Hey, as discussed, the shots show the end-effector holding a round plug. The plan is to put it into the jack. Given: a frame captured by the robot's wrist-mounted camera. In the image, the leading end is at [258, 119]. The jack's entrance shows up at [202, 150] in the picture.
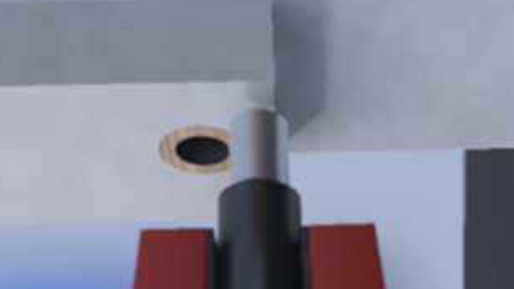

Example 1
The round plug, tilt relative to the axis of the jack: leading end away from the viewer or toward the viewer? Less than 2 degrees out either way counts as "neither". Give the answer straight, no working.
neither

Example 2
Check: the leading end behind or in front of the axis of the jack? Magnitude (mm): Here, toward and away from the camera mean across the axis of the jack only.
In front, 13 mm

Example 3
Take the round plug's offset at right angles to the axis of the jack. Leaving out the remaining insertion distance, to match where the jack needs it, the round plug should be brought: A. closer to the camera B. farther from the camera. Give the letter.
B

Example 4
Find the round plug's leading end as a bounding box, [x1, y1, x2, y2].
[238, 107, 278, 130]

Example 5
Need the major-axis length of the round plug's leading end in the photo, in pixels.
40 px

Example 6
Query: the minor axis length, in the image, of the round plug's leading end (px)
23 px

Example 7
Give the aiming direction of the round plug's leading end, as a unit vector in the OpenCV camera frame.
[-0.04, -0.92, 0.39]

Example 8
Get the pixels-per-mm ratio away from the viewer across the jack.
3.3

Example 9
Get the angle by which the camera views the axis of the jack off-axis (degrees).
57 degrees

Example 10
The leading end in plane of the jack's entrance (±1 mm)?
No

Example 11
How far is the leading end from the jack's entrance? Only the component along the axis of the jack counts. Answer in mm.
3 mm

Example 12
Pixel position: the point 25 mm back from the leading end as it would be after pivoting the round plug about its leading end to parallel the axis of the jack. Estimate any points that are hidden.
[260, 269]
